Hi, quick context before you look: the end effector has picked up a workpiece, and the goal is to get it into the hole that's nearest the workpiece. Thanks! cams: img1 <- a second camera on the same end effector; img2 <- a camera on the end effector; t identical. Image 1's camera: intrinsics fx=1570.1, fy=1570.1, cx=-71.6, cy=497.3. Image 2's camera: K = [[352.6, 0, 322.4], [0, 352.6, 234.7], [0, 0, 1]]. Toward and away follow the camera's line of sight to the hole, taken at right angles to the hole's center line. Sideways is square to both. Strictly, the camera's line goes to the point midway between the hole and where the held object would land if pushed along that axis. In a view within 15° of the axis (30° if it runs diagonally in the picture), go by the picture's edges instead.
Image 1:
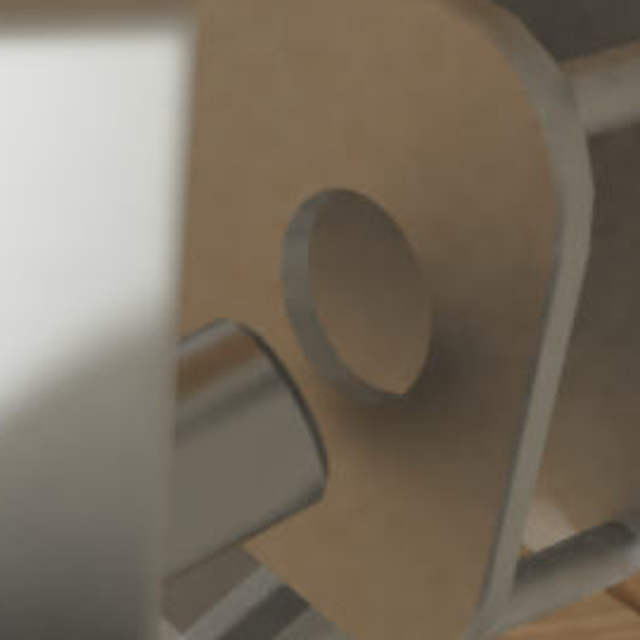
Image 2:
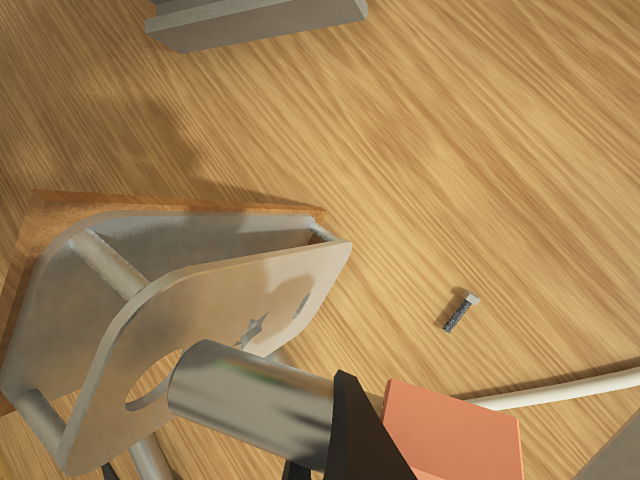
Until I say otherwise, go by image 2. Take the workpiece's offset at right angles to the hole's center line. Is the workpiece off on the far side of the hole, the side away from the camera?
No

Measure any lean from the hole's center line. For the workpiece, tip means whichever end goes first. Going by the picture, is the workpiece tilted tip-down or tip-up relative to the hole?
tip-down

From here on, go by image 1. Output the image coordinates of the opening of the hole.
(351, 297)

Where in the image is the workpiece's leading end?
(278, 404)

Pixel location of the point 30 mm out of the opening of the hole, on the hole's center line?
(8, 409)

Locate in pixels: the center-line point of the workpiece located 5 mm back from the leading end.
(221, 435)

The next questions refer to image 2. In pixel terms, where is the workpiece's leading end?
(189, 374)

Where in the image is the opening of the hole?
(159, 379)

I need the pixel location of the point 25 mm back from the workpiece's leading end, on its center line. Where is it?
(295, 412)

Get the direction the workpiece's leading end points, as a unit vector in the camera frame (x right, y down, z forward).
[-0.95, -0.22, 0.24]

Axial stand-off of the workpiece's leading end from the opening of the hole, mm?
6 mm

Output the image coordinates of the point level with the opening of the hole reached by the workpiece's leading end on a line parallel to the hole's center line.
(170, 355)

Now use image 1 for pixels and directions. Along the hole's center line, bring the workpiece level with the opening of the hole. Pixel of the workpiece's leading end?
(342, 381)
